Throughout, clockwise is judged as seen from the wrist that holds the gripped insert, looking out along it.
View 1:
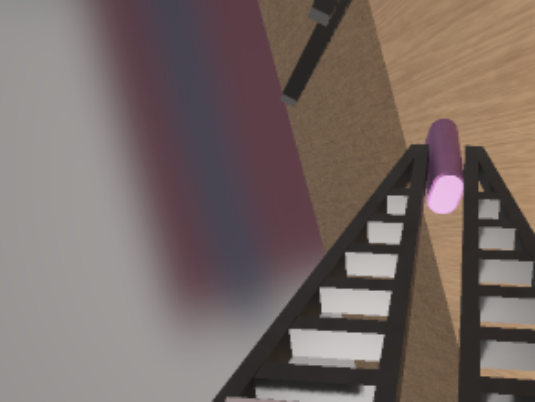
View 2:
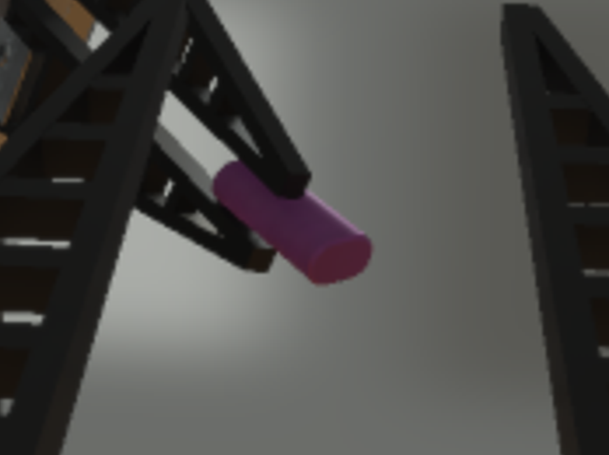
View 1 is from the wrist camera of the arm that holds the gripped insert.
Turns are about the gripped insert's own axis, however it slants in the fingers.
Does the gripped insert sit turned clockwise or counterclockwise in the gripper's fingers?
clockwise

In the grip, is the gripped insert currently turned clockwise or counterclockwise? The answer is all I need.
clockwise
